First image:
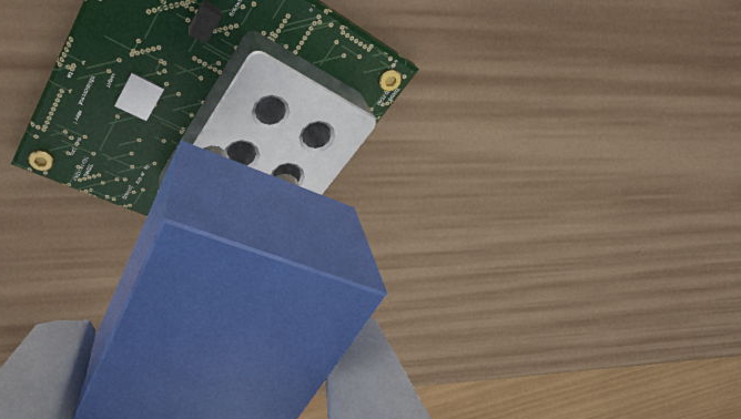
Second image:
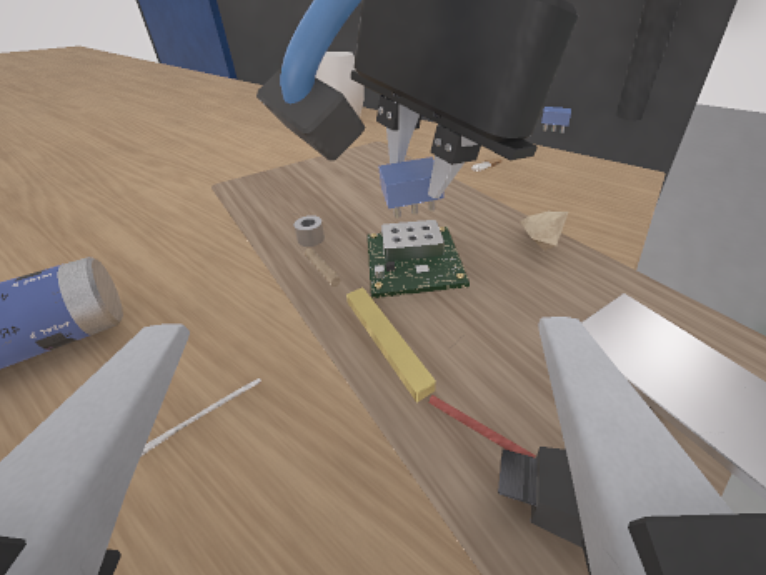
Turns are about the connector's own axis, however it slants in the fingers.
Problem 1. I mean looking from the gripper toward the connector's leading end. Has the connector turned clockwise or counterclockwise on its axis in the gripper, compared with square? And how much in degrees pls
clockwise, 27°

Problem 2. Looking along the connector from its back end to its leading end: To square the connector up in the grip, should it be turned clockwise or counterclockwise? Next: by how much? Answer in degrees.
counterclockwise, 27°
